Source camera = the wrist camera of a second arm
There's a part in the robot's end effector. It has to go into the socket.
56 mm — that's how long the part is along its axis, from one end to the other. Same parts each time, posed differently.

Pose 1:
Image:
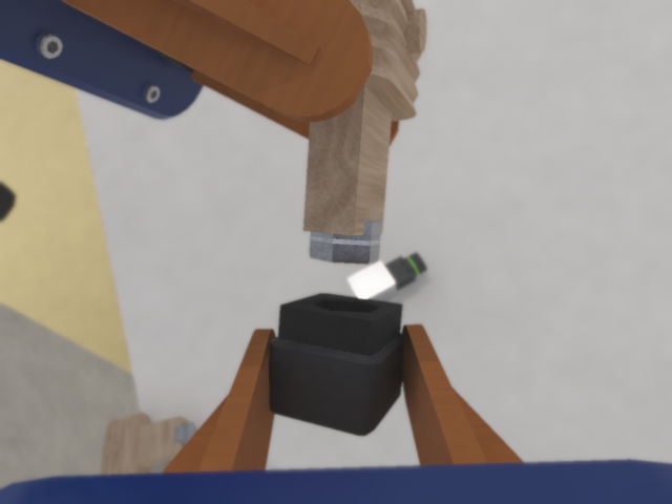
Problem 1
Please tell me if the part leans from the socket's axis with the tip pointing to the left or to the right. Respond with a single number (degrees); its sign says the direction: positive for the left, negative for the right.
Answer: -1
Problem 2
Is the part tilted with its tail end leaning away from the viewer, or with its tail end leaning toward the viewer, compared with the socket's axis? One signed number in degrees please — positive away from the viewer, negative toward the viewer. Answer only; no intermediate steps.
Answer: -1
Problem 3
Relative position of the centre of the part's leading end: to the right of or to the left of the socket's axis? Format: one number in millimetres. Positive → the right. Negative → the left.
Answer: -1.0
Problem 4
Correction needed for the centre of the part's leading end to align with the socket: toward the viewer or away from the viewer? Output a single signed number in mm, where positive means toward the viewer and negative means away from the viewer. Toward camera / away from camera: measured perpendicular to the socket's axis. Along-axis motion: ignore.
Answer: -4.6

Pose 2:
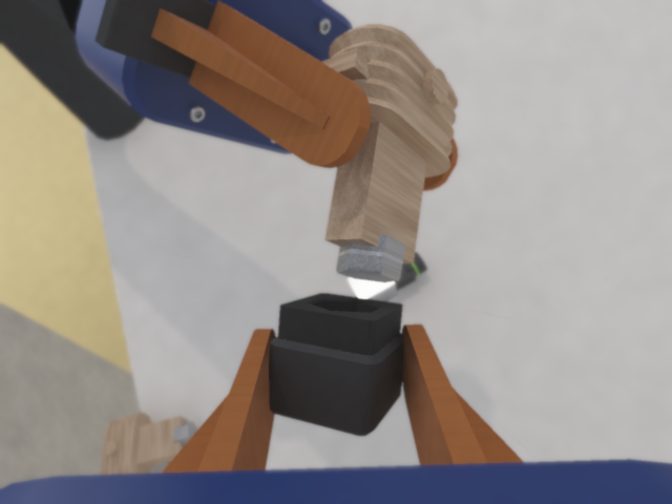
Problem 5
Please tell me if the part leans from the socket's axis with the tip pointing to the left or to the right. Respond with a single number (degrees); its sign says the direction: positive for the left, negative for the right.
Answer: 4
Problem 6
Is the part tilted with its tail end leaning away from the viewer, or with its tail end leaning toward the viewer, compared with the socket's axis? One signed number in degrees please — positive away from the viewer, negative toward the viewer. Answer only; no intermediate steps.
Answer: 16
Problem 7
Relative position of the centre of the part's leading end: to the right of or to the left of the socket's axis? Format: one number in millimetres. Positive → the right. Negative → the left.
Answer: 4.7
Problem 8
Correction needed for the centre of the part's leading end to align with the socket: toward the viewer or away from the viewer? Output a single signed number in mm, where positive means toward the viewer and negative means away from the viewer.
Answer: 4.6

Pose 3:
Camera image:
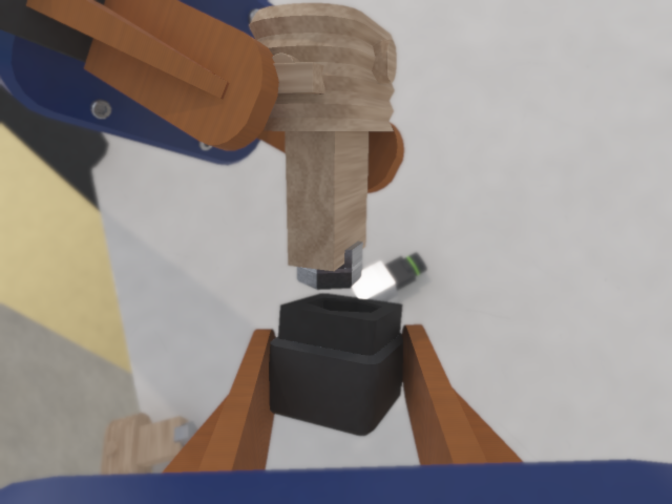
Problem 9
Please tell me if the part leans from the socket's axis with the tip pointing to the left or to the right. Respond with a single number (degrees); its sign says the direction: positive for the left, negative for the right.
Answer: -4
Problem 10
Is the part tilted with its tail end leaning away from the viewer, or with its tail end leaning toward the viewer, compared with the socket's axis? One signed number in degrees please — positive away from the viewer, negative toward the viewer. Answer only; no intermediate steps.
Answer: -11
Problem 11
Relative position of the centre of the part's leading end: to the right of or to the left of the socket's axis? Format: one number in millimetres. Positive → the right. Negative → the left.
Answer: -4.1
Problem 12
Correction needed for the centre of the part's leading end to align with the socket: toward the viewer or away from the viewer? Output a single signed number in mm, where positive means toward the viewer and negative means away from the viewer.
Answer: 3.1

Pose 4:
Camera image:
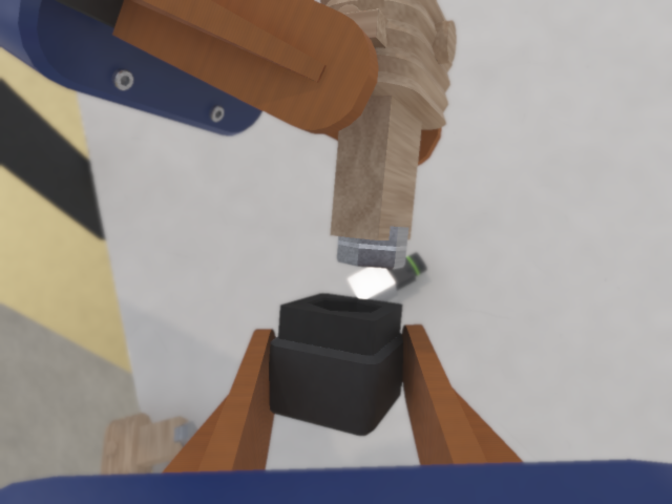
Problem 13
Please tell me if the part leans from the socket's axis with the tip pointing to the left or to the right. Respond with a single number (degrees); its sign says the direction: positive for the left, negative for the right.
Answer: 0
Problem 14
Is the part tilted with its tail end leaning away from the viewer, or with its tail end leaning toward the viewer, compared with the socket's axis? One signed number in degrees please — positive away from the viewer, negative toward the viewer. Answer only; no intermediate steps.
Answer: 0
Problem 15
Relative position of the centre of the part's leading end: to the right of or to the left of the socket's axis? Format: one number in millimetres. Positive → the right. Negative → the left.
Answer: 5.1
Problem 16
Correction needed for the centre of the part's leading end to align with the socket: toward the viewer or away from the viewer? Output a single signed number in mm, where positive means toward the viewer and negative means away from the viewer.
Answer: -1.7

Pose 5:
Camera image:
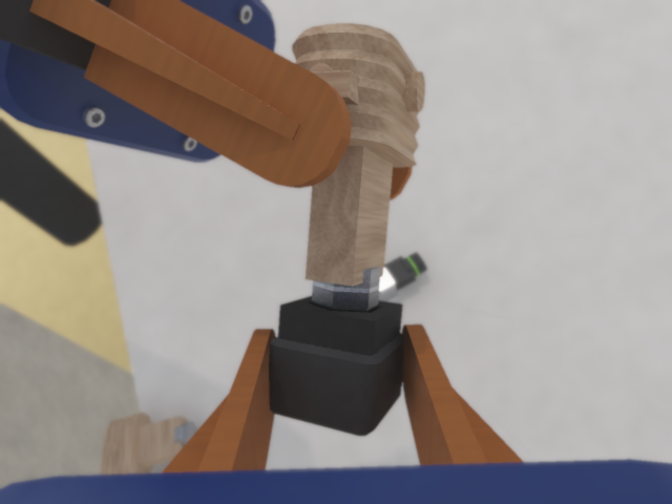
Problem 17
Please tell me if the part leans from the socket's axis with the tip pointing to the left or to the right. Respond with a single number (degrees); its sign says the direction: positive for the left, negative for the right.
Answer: 0
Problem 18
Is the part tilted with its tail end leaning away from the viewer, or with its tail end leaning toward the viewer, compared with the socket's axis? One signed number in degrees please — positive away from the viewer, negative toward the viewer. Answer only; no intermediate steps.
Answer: 0
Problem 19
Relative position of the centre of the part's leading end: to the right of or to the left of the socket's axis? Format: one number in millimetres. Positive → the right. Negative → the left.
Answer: 0.0
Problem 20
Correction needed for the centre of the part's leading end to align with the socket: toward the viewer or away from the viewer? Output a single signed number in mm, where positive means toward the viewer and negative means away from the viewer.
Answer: 0.0

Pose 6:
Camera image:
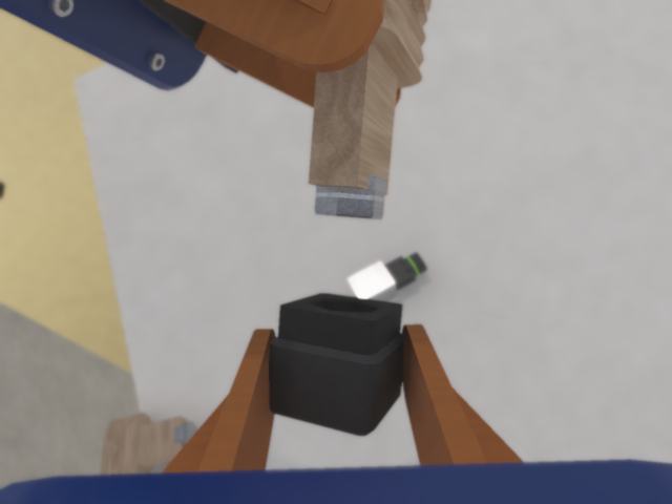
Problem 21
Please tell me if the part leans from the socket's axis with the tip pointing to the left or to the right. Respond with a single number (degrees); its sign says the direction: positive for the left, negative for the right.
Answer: 0
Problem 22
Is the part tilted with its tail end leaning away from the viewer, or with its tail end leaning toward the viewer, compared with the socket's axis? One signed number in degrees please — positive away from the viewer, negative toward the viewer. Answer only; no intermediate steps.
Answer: 0
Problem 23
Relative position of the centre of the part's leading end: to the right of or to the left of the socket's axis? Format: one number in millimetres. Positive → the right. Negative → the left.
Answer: -0.7
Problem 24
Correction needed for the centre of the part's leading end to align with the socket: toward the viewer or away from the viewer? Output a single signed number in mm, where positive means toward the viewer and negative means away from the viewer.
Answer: -1.7

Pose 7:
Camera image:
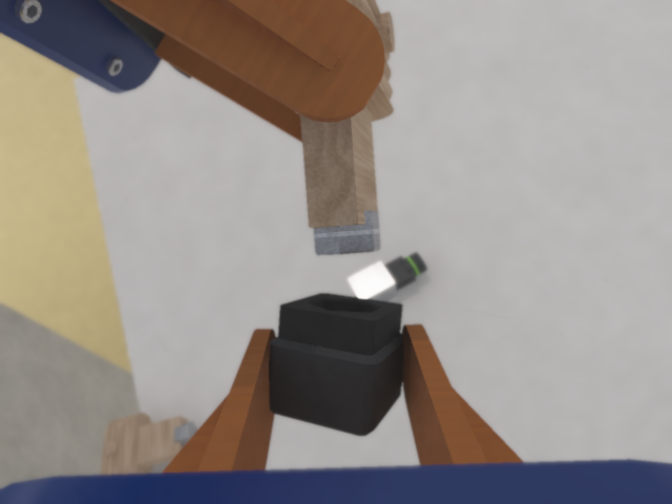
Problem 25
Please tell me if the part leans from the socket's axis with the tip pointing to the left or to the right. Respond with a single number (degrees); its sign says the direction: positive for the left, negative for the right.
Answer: -9
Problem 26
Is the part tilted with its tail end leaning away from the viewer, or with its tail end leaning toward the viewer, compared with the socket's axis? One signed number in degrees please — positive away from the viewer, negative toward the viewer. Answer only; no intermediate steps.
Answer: 2
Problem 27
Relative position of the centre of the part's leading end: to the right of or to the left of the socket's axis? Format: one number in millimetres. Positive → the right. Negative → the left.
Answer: -0.1
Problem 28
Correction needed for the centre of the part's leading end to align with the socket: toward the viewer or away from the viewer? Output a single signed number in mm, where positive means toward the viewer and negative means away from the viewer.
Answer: 0.2

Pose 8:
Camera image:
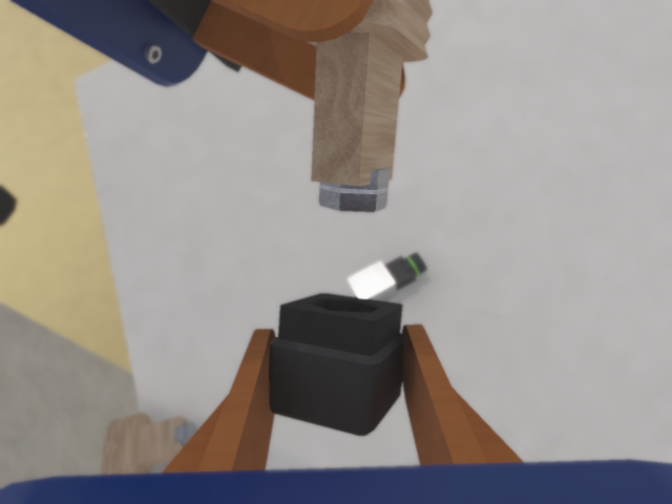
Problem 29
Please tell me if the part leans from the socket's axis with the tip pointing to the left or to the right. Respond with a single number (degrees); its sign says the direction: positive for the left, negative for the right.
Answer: -1
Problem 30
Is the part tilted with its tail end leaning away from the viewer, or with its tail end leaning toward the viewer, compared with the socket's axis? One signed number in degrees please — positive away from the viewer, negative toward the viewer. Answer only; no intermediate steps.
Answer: -10
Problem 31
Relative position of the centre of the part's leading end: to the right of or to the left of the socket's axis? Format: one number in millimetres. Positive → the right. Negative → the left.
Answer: 0.0
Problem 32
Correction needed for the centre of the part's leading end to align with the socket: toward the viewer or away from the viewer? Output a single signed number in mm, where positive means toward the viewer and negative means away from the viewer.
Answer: 0.0
